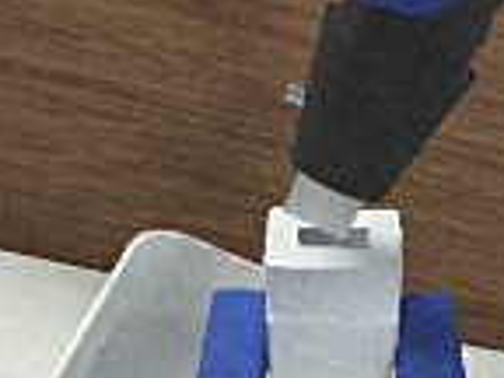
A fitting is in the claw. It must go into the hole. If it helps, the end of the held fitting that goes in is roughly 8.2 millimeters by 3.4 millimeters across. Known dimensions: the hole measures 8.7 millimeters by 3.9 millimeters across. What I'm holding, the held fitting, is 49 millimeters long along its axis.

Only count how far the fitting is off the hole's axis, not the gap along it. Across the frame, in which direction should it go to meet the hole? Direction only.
right

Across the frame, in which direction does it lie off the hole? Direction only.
left

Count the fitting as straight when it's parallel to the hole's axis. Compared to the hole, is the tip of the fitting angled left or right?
Left.

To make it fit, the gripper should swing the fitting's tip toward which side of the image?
Right

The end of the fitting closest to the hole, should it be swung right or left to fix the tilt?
It should be swung right.

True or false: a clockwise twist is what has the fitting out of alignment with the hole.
True

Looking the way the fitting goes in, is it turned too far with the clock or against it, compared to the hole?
With it

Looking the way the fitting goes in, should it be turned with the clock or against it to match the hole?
Against it
